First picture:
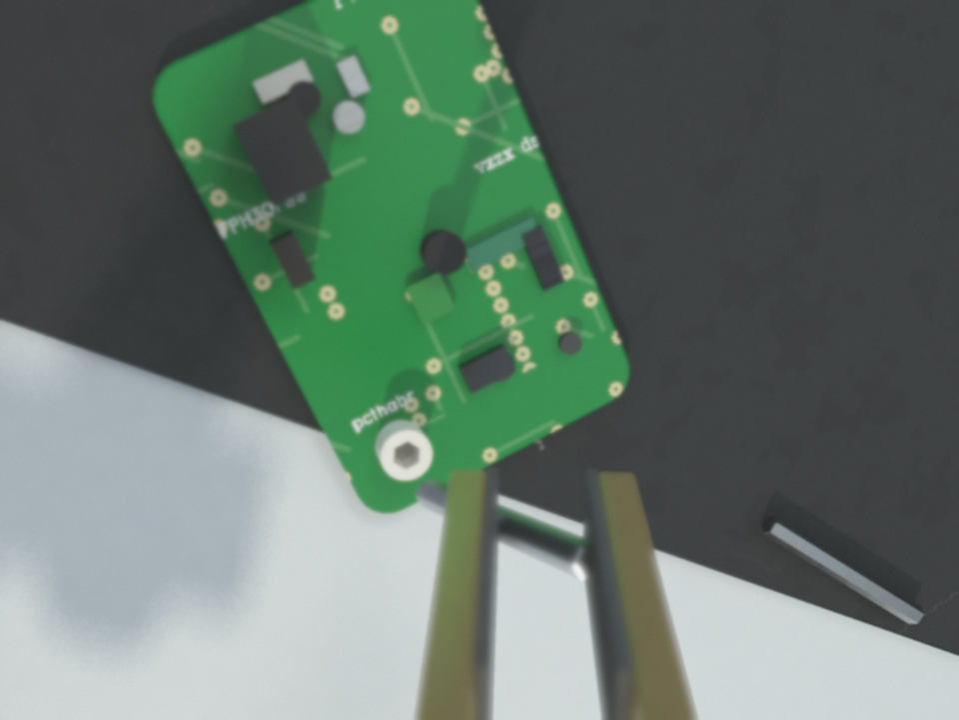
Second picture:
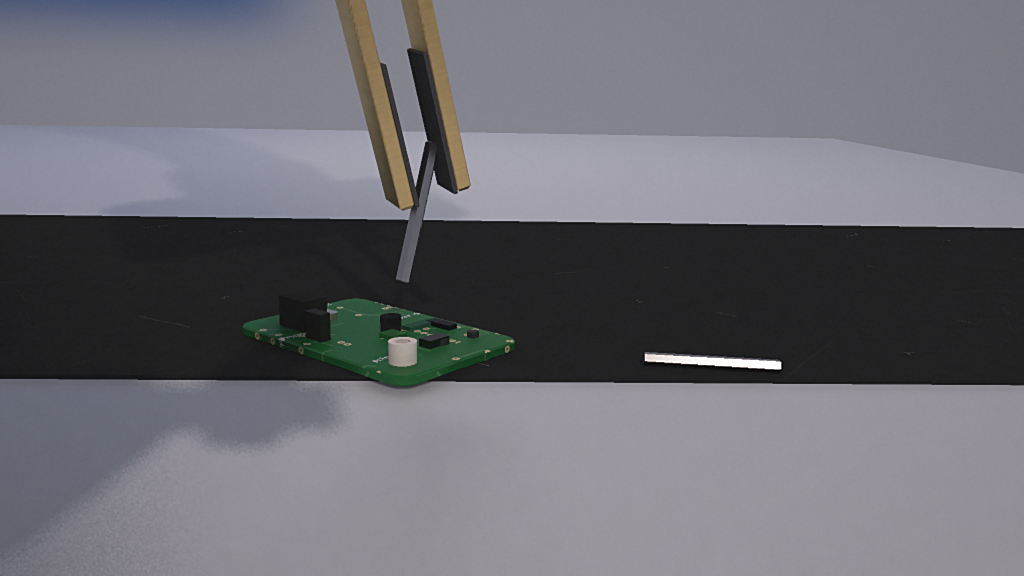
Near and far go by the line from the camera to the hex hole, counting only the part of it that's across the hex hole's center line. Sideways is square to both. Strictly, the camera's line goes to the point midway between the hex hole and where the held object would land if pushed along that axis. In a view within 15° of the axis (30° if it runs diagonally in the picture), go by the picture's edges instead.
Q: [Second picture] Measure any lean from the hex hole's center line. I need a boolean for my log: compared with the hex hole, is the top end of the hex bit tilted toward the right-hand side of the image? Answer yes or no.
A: yes
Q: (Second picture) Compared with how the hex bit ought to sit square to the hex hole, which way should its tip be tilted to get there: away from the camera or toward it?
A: Away from the camera
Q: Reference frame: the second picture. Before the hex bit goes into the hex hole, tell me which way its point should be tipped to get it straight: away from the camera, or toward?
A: Away
